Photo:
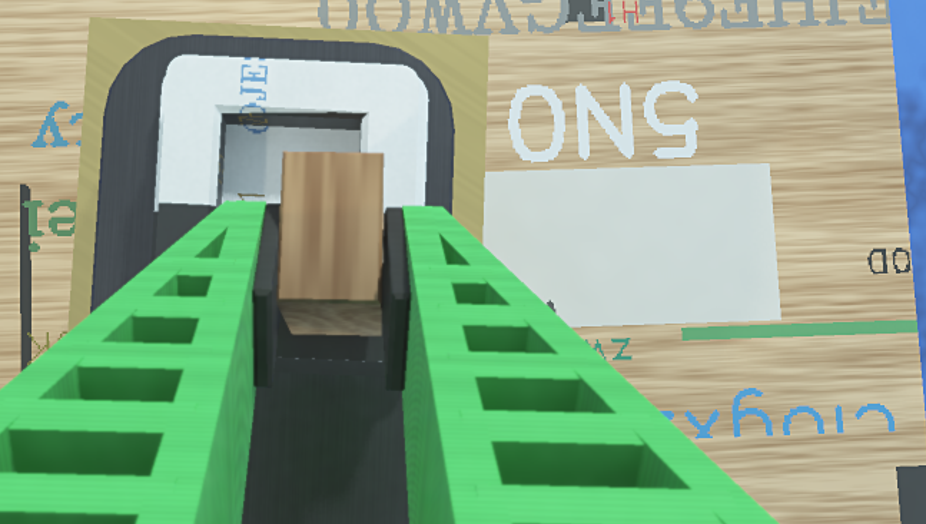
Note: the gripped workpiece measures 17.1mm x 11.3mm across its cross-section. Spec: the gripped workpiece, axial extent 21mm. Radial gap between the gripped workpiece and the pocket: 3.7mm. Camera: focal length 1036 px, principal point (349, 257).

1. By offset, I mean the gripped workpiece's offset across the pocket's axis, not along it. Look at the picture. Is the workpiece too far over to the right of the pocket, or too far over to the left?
right
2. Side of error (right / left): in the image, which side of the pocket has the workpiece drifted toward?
Right
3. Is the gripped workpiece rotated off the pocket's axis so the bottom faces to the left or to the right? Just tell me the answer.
right
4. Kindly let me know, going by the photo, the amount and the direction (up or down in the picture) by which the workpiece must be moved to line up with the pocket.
Up, 8.3 mm
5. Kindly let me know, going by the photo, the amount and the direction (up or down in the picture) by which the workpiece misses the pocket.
Down, 8.3 mm
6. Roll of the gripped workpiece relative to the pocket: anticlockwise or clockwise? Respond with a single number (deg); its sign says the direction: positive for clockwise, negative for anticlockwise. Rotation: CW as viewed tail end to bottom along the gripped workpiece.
-1.0
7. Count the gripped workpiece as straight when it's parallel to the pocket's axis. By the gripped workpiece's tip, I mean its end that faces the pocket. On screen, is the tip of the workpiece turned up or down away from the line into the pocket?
down
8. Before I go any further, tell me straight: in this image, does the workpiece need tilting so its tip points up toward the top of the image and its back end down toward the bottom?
Yes
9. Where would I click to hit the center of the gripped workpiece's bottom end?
(338, 269)
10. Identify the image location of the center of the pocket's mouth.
(286, 206)
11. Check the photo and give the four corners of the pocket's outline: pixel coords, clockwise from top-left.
(220, 111), (362, 117), (354, 303), (210, 296)
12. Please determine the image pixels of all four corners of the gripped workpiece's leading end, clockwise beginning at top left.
(297, 204), (383, 206), (381, 336), (291, 334)
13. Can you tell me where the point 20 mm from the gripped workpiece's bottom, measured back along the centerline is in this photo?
(331, 227)
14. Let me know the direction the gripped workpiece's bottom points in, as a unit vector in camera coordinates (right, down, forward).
[0.03, 0.24, 0.97]
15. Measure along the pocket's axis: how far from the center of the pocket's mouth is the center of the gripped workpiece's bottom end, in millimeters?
Unclear from nearly end-on: about 0 to 11 mm. A look from the side would help.
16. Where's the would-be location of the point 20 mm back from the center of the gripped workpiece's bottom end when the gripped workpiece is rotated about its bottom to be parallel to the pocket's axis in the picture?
(340, 253)
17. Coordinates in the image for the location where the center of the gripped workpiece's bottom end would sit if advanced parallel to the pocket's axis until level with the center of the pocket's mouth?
(338, 270)
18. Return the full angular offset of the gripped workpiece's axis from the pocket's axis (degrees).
8.7 degrees
